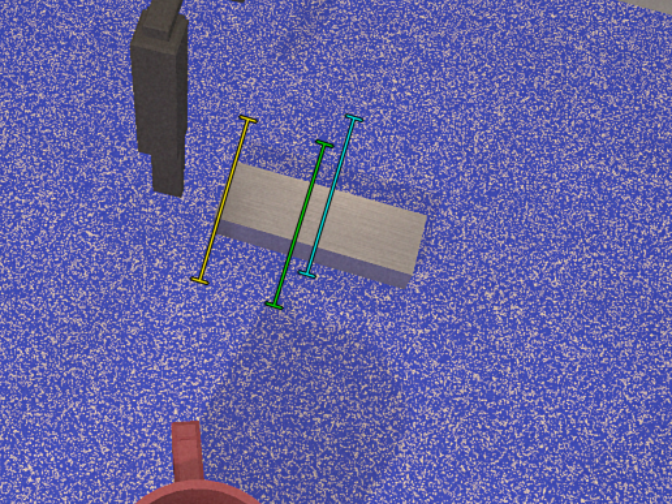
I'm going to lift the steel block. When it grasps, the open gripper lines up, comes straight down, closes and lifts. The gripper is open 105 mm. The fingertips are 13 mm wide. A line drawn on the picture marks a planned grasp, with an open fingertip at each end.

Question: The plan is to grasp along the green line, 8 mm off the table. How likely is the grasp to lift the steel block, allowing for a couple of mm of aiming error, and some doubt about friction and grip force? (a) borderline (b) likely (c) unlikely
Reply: b
